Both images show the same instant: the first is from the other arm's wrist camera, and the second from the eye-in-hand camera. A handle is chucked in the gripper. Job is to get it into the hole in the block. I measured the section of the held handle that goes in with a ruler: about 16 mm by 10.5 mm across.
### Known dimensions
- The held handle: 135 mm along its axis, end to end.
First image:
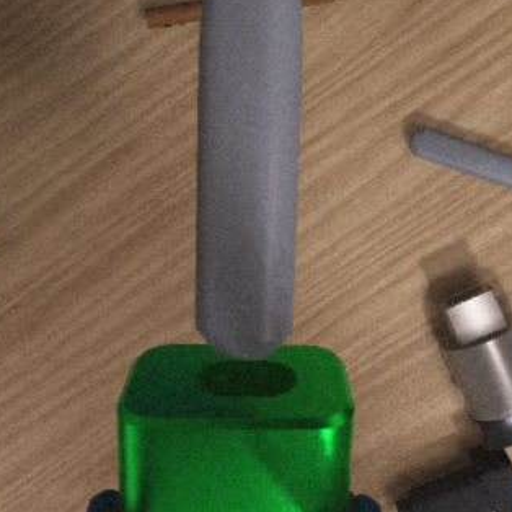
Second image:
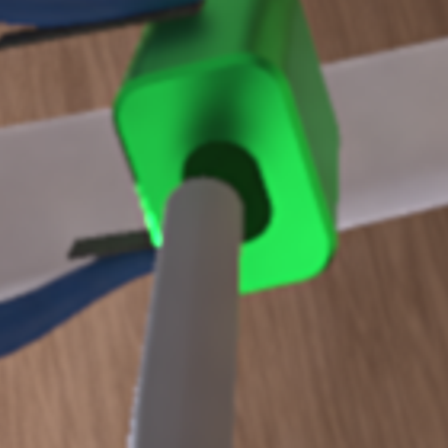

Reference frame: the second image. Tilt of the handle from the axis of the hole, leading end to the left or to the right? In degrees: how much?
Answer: Left, 3.5 deg

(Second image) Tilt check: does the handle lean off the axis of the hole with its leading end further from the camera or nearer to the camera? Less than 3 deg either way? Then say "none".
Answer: none

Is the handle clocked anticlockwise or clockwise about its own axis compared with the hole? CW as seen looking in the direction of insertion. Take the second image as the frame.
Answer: Clockwise

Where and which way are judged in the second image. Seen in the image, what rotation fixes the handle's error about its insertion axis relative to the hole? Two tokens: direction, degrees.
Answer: anticlockwise 18.6

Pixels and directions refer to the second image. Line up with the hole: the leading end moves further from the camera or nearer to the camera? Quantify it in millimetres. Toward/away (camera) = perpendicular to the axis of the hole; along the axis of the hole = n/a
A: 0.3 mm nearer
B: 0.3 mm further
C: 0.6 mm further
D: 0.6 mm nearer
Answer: D

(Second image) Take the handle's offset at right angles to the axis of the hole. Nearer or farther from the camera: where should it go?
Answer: nearer

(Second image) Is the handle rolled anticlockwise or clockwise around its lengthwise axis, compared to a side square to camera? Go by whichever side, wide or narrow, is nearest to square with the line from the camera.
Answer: Anticlockwise
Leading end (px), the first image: [243, 350]
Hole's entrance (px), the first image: [246, 377]
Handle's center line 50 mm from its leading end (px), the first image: [251, 34]
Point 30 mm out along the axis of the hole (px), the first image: [249, 205]
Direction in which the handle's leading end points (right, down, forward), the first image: [-0.04, 0.99, 0.16]
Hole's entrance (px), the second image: [227, 193]
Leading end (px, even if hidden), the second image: [203, 216]
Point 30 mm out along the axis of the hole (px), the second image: [204, 314]
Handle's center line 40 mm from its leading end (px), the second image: [187, 397]
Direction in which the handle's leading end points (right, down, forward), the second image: [-0.04, -0.34, 0.94]
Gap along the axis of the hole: 6.4 mm
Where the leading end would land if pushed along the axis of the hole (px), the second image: [208, 194]
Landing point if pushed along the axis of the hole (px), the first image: [242, 386]

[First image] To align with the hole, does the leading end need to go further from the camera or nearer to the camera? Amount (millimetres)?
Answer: Further, 2.6 mm
